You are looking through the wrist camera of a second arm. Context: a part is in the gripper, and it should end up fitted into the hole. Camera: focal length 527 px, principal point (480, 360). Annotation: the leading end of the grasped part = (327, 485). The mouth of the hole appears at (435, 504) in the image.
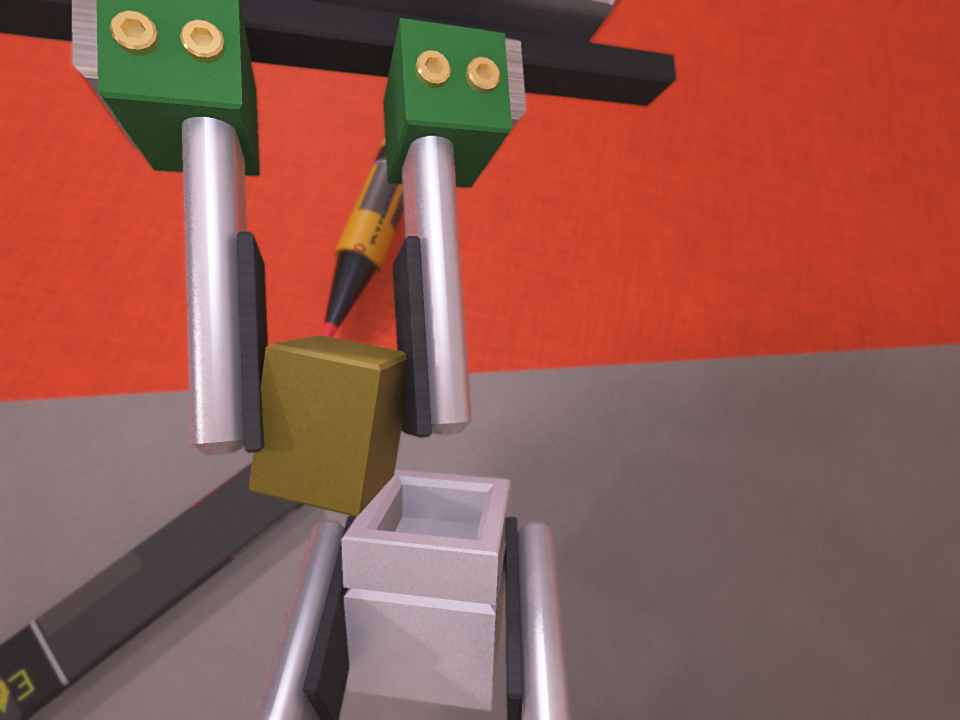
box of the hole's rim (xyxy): [374, 478, 487, 536]

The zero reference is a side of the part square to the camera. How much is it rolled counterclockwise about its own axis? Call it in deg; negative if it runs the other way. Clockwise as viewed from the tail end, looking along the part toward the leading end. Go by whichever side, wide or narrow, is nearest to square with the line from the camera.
-21

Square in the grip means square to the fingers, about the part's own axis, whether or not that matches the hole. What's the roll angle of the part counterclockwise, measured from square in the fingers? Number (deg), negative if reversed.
-26
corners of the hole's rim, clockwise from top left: (402, 478), (487, 486), (475, 536), (374, 525)
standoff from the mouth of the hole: 11 mm

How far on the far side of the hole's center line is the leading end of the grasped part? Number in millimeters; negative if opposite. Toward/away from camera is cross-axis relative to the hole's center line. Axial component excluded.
-10

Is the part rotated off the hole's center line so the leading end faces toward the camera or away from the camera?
toward
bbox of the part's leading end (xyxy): [254, 459, 389, 516]

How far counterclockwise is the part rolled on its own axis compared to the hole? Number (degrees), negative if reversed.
-1
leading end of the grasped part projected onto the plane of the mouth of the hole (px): (329, 544)
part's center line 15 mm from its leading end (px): (340, 395)

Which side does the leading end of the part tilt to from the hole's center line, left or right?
left

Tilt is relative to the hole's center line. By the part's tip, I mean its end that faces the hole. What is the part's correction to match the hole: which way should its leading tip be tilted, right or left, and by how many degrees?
Right, 9 degrees
